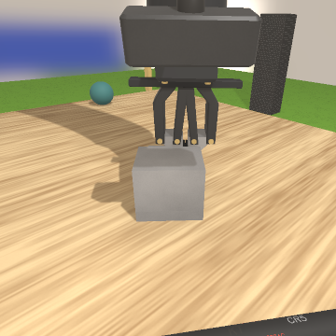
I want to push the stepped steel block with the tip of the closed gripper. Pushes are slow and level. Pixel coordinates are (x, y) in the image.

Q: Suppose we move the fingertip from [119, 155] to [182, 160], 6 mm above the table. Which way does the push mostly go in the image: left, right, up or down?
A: right

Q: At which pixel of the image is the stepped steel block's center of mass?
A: [170, 176]

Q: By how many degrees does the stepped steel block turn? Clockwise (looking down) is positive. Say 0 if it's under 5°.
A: 36
